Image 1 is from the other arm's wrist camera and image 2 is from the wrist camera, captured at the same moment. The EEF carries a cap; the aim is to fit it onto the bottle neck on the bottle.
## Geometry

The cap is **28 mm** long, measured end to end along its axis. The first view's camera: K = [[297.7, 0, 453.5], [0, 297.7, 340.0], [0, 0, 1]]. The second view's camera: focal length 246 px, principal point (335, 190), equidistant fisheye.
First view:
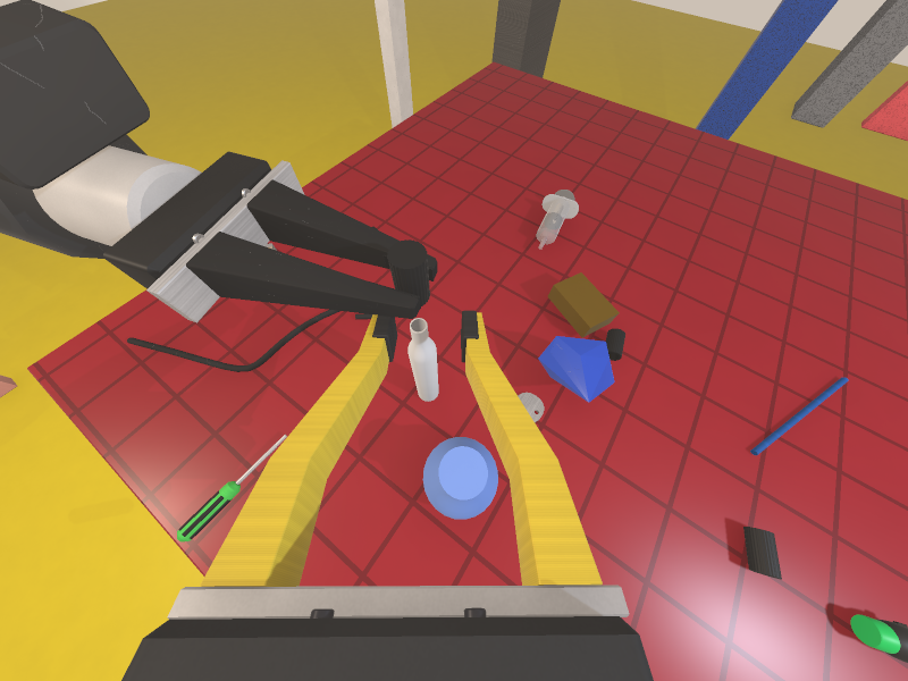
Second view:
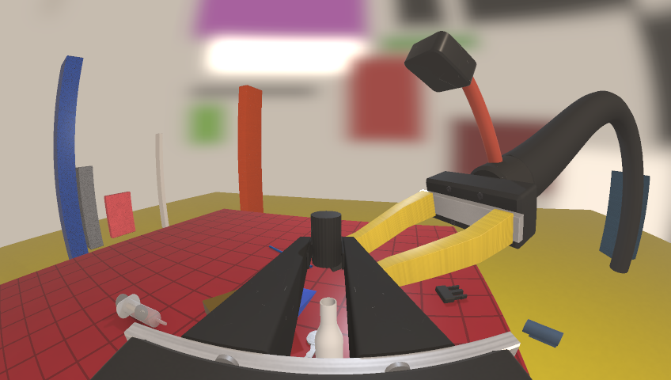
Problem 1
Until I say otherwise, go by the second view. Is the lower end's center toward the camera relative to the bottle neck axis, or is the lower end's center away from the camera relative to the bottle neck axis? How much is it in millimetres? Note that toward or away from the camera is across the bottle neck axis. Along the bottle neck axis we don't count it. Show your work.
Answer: The second view: lower end at (326, 261), bottle neck at (328, 301)
The first view: lower end at (413, 294), bottle neck at (418, 325)
Let g be the gap along the axis, d the offset away from the second view's camera, and s the offset to the right in the second view
s ≈ -0.7 mm
In the second view it looks 22.9 mm out along the axis: 0.82 g + 0.57 d = 22.9
In the first view it looks -0.2 mm across the axis (right is positive): 0.89 d - 0.45 s = -0.2
Solving: g = 28.3 mm, d = -0.6 mm
Answer: toward, 0.6 mm
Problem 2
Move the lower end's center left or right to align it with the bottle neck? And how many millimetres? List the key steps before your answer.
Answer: Lower end at (326, 261), bottle neck at (328, 301)
Gap along the axis ≈ 28.1 mm
Pushed straight on, it lands at (327, 302)
Its miss has a component of 1.2 px left
Scale that way ≈ 1.63 px/mm
Offset = 1.2 / 1.63 = 0.7 mm
Answer: right, 0.7 mm
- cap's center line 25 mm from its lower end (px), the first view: (408, 259)
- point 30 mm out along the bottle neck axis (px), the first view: (413, 293)
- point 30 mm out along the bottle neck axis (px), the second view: (327, 258)
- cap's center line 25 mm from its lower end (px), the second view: (326, 219)
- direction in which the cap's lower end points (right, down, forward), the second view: [0.00, 0.99, 0.15]
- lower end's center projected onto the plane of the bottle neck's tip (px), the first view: (417, 324)
